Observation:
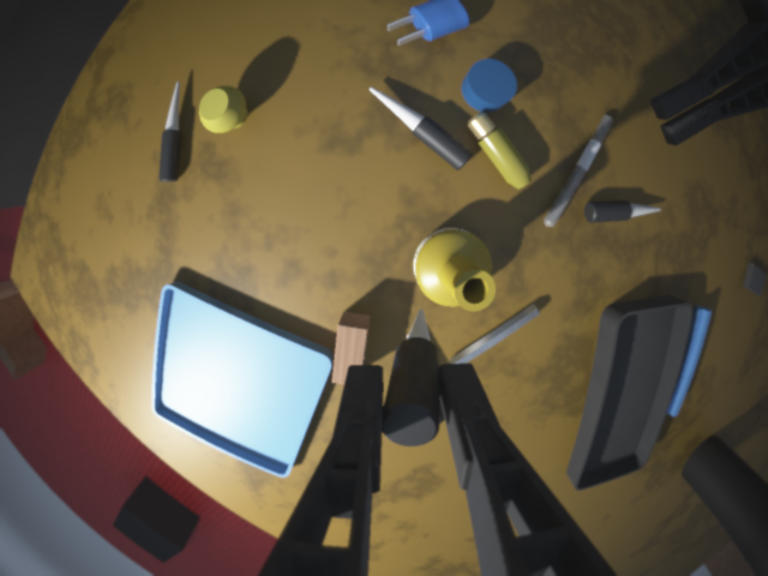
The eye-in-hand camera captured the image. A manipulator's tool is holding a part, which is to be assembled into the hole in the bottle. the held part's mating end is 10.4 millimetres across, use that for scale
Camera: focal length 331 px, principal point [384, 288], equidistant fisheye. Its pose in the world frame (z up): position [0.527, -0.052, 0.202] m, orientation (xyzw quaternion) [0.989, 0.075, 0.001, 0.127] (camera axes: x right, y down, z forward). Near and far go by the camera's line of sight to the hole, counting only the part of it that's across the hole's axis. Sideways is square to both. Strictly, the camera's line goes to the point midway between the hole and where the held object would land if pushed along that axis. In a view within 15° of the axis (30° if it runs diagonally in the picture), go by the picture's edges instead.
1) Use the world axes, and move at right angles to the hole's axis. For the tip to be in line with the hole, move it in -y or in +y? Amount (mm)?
+y, 12 mm
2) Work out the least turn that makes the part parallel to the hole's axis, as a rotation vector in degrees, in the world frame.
[-6, 6, 0]
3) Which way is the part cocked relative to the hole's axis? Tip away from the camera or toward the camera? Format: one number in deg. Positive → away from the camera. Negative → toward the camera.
0
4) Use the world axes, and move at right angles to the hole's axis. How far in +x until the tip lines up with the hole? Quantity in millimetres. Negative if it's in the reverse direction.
22
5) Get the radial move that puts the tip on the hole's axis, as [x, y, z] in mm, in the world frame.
[22.4, 11.8, 0.0]
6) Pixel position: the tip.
[421, 311]
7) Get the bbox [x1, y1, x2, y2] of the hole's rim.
[462, 277, 488, 304]
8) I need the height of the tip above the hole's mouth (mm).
3 mm
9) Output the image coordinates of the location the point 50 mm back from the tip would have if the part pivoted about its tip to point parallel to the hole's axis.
[436, 367]
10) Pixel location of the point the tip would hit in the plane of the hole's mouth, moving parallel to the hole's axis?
[420, 309]
